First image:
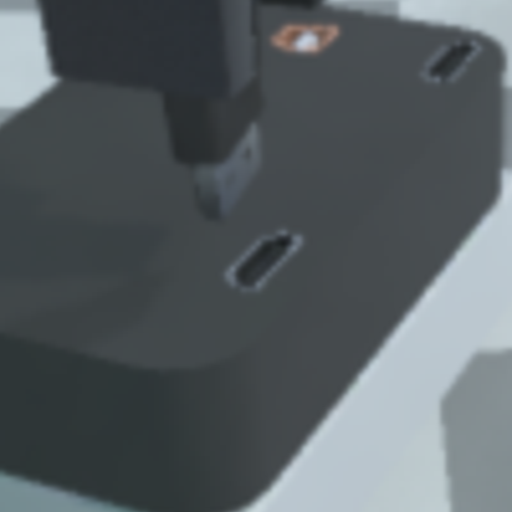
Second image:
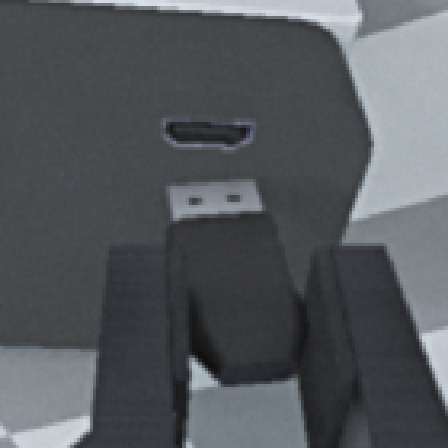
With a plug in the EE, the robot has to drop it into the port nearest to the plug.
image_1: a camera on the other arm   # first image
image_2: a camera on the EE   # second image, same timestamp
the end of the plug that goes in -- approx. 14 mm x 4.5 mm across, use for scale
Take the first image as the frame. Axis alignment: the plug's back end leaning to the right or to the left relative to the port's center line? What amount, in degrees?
2 deg left

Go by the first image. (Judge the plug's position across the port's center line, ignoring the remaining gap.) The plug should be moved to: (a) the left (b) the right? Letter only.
b

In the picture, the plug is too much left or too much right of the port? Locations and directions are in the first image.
Too much left

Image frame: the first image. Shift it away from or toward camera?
Toward

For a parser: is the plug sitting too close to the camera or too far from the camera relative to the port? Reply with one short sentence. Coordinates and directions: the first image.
It is too far from the camera.
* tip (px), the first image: [227, 191]
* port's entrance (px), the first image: [262, 260]
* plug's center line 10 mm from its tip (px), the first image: [217, 126]
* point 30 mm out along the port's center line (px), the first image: [245, 53]
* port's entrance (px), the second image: [207, 133]
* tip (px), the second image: [209, 192]
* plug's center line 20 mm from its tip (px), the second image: [233, 282]
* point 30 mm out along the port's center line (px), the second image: [225, 262]
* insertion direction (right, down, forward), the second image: [-0.03, -0.70, 0.72]
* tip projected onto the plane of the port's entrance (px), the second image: [203, 154]
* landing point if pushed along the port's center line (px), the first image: [233, 254]
